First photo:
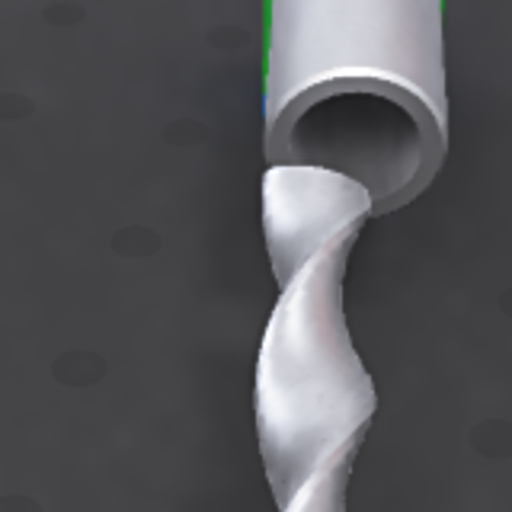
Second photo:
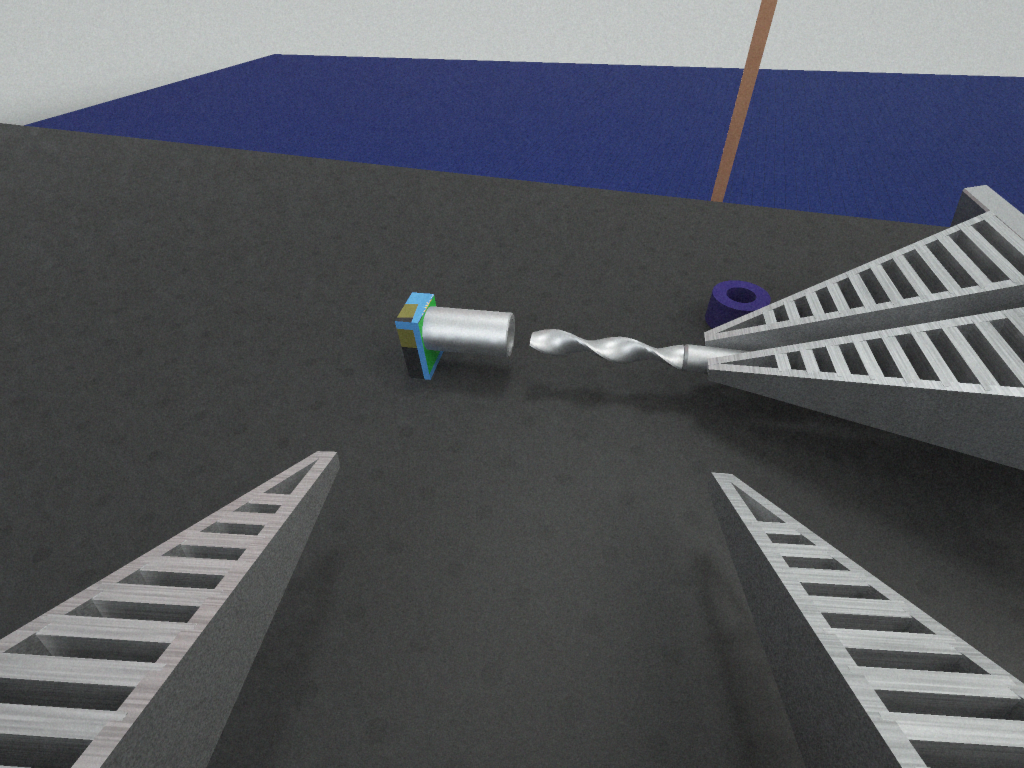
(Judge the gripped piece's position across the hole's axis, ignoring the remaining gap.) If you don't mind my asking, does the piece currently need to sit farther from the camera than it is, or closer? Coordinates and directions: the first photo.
farther
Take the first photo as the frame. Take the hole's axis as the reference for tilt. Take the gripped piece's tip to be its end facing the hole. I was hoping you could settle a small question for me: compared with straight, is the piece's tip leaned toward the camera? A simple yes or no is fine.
Yes
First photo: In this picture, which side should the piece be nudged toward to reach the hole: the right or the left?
It should be nudged toward the right.
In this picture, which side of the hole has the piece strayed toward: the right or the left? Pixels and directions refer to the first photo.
It has strayed toward the left.
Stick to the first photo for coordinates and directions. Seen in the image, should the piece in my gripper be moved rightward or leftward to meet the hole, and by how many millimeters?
Rightward, 2.7 mm
